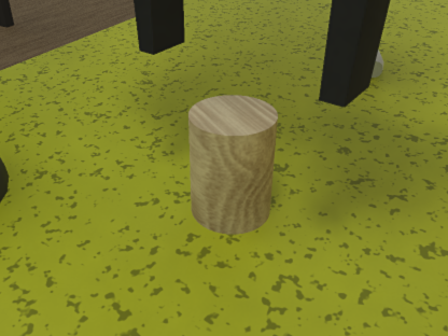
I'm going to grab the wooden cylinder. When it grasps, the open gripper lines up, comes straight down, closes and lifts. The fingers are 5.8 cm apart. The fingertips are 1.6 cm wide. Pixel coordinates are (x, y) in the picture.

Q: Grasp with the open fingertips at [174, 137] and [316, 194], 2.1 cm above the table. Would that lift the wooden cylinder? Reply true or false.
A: true
